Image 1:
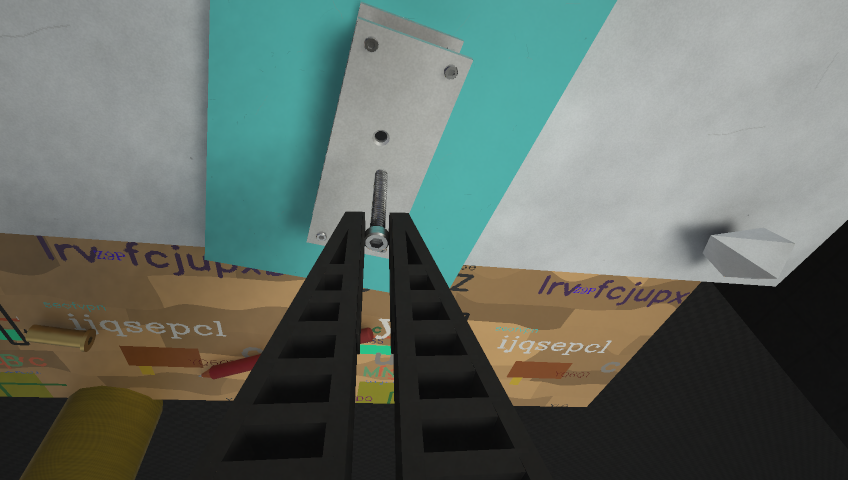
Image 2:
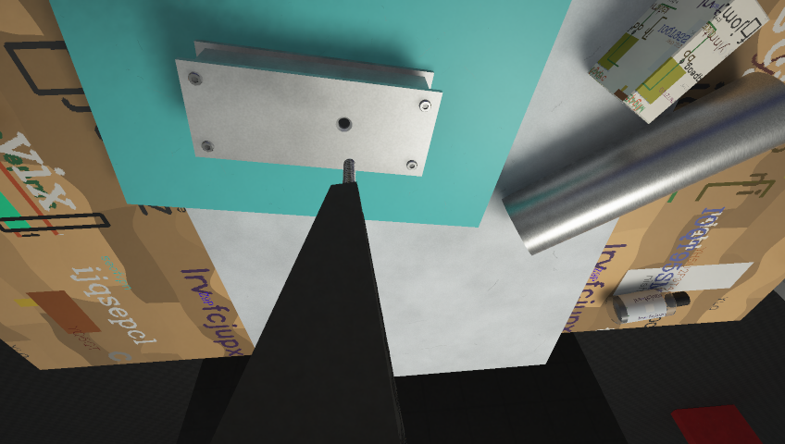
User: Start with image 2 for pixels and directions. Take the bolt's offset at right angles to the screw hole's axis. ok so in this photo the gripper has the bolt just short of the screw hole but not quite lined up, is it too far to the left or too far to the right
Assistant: too far to the right
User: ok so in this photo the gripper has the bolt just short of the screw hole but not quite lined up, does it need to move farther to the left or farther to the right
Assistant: farther to the left
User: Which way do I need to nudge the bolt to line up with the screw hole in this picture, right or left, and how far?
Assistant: Left, 2 mm
